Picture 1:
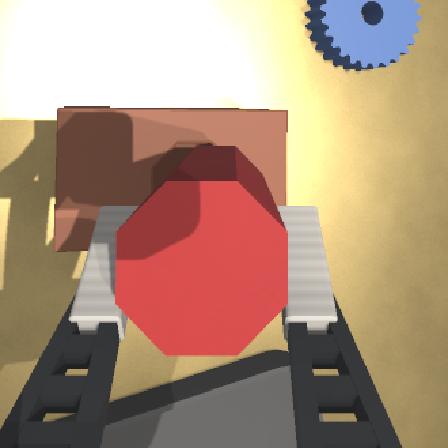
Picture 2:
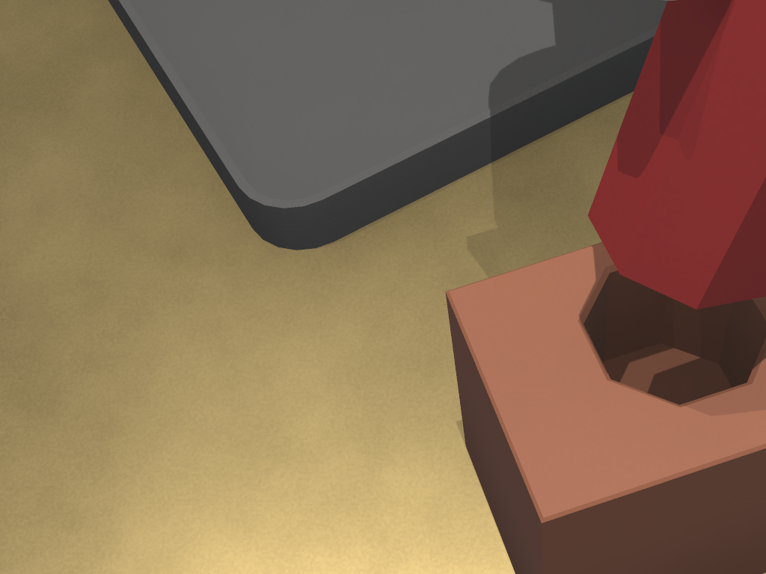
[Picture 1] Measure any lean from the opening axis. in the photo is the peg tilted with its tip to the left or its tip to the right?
right

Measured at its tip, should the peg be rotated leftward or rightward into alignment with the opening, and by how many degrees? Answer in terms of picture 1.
Leftward, 14°

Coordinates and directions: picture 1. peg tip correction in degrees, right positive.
-14

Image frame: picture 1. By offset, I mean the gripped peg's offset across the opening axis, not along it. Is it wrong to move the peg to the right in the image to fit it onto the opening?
Yes

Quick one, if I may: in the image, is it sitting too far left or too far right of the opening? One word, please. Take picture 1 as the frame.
right

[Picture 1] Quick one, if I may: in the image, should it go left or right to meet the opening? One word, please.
left

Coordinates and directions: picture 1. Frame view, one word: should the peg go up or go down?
down

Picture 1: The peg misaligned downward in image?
No

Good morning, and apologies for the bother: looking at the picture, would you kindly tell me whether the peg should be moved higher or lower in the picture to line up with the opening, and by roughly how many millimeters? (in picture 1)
Lower, by 2 mm
